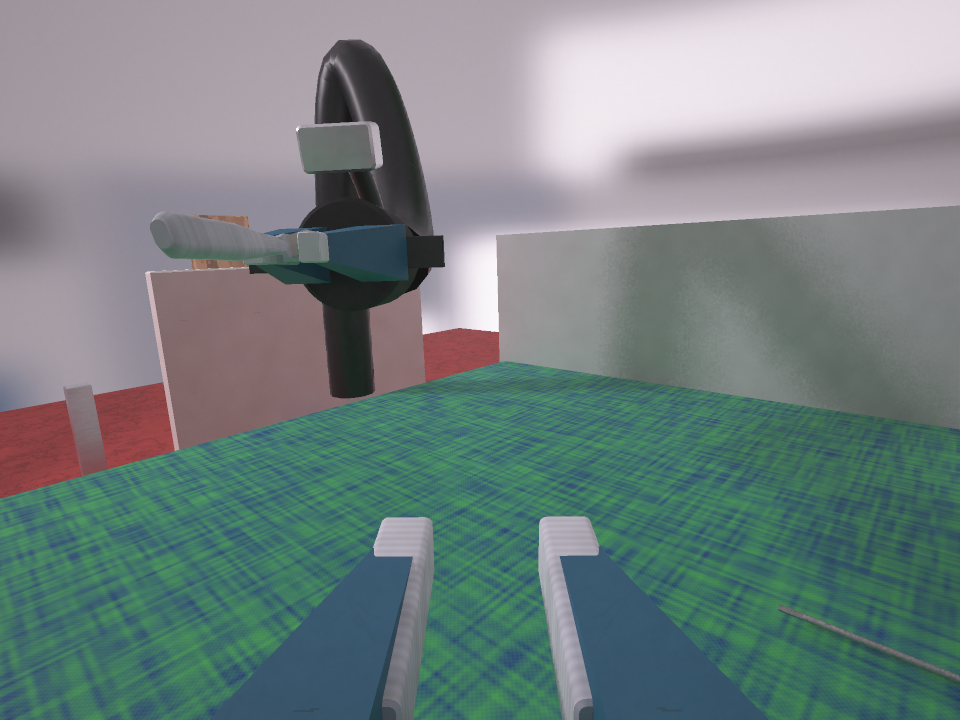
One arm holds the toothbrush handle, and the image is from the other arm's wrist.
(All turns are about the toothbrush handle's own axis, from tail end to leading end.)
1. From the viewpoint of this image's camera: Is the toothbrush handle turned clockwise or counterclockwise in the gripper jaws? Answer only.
Counterclockwise
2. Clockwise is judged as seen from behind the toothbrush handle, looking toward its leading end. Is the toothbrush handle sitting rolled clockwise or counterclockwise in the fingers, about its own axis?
Clockwise
